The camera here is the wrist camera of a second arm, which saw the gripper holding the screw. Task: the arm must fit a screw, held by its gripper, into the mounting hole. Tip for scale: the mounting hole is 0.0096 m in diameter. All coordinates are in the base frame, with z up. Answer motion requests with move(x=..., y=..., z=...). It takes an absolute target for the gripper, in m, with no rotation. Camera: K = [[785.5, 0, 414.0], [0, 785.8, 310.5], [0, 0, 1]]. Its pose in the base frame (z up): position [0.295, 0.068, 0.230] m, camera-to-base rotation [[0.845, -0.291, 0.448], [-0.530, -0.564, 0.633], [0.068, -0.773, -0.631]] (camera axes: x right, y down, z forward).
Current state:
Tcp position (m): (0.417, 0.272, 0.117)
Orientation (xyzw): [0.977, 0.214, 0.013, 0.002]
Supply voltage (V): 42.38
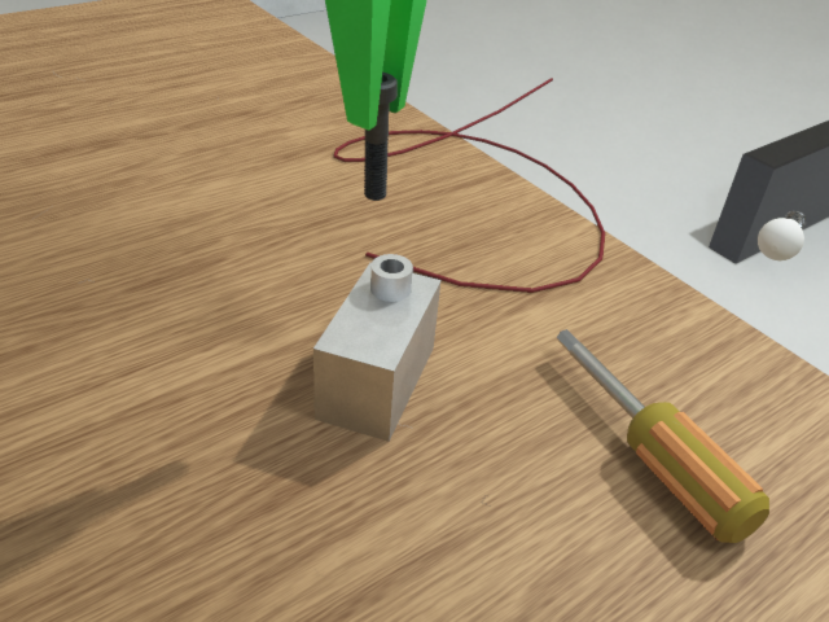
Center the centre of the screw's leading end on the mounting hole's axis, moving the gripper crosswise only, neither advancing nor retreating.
move(x=0.430, y=0.278, z=0.117)
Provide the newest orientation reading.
[0.977, 0.214, 0.013, 0.002]
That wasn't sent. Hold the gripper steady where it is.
move(x=0.417, y=0.272, z=0.117)
